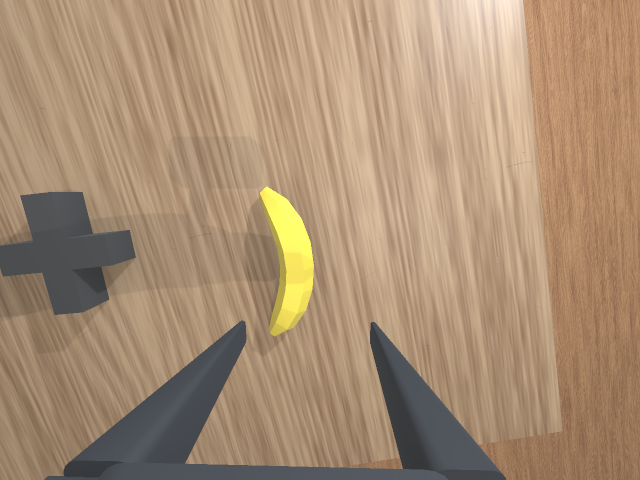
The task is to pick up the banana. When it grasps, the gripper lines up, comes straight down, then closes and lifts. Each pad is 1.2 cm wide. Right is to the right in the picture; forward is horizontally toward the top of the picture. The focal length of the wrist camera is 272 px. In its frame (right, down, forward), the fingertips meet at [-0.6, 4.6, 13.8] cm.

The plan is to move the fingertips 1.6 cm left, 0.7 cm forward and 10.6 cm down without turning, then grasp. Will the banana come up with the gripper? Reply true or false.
true

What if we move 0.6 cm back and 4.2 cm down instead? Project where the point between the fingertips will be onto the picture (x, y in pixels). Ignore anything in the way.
[311, 307]

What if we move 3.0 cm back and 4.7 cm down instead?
[312, 337]

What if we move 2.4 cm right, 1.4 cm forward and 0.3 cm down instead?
[354, 303]

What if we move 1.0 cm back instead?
[307, 350]

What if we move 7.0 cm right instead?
[447, 333]

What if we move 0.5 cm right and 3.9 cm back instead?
[318, 399]

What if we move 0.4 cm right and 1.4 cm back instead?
[315, 357]

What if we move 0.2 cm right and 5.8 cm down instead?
[316, 291]
